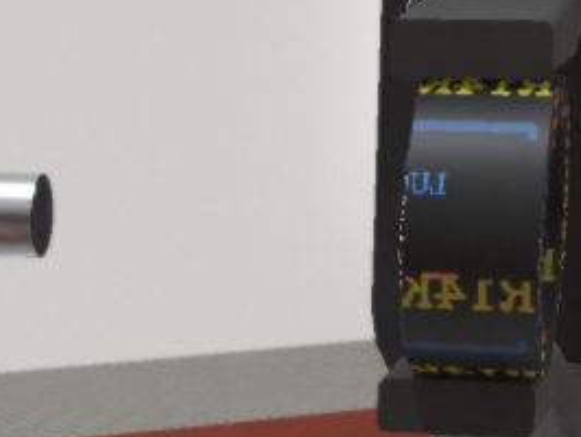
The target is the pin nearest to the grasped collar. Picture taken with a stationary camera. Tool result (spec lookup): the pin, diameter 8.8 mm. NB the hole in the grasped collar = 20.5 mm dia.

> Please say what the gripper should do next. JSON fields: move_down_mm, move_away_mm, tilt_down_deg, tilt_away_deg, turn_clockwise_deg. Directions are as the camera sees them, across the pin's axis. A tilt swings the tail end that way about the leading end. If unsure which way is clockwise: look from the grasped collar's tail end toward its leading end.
{"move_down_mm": 0.5, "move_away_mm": -3.5, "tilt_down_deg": 0, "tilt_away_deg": 0, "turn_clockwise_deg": 0}
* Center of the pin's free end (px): (42, 215)
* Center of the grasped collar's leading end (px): (421, 223)
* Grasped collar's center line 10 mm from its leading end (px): (519, 226)
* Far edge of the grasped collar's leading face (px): (439, 223)
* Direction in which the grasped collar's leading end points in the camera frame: [-0.96, -0.07, 0.26]
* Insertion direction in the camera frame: [-0.96, -0.07, 0.26]
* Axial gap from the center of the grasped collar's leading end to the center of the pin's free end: 39.4 mm
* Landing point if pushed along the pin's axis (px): (51, 211)
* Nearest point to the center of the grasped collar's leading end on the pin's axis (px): (416, 227)
